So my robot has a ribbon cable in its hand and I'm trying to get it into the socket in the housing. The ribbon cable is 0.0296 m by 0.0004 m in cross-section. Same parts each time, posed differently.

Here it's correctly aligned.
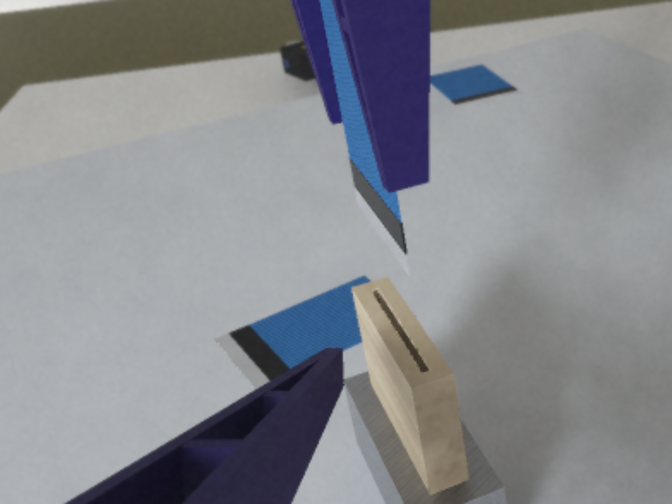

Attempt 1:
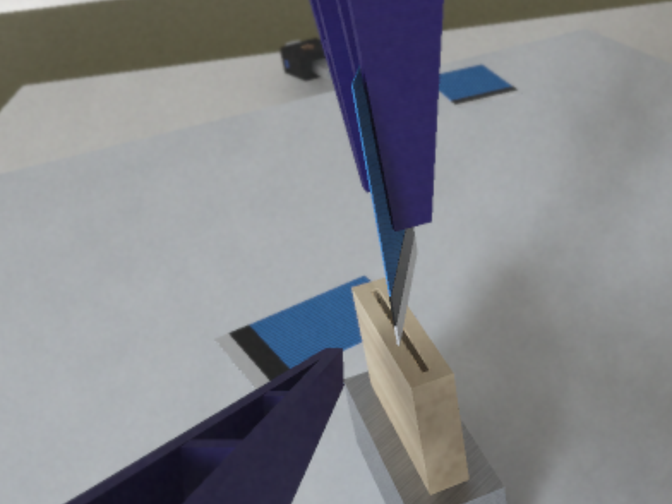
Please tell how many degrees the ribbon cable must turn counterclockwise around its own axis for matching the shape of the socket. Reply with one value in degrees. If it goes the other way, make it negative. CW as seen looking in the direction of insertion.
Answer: 25.5
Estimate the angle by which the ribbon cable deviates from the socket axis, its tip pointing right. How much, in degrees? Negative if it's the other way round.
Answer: -0.1
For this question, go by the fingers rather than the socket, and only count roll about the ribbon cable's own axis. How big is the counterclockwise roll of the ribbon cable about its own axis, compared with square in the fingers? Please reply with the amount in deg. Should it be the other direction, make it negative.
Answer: -25.4
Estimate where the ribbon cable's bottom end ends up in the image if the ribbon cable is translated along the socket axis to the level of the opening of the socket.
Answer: (414, 331)
